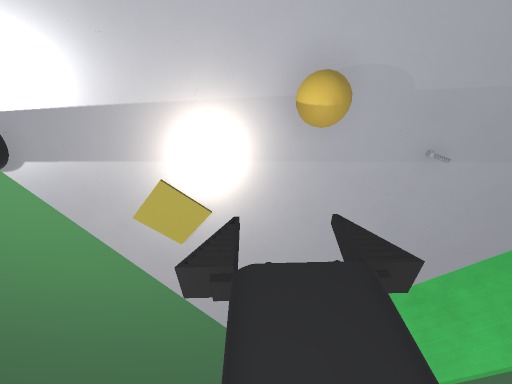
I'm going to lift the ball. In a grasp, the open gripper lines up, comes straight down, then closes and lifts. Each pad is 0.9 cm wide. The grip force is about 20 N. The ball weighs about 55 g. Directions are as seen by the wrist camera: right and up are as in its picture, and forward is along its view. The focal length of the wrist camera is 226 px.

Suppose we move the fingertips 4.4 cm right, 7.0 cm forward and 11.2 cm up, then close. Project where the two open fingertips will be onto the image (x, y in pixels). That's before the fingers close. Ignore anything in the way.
(285, 109) and (351, 107)

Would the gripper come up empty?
No

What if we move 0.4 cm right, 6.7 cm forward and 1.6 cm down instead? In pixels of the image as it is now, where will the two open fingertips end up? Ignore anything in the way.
(247, 227) and (313, 226)

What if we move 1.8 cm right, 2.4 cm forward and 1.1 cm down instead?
(261, 229) and (342, 227)
